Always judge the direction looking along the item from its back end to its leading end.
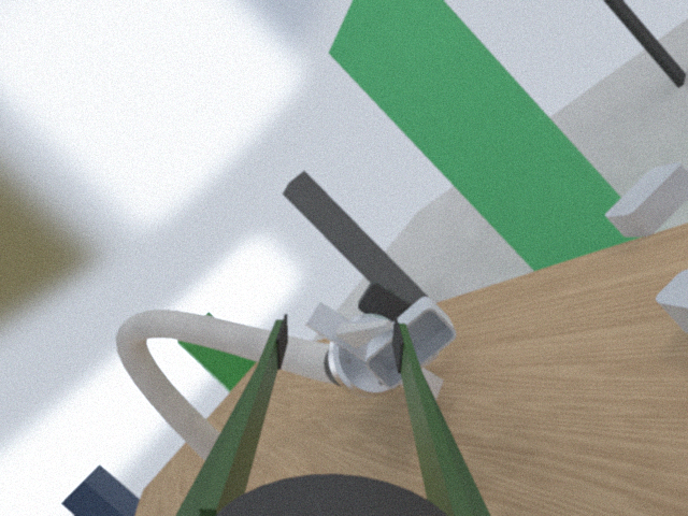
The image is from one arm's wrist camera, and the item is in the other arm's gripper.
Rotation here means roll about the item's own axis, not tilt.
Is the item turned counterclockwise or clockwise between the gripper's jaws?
counterclockwise

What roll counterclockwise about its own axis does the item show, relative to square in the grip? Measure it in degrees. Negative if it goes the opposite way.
13
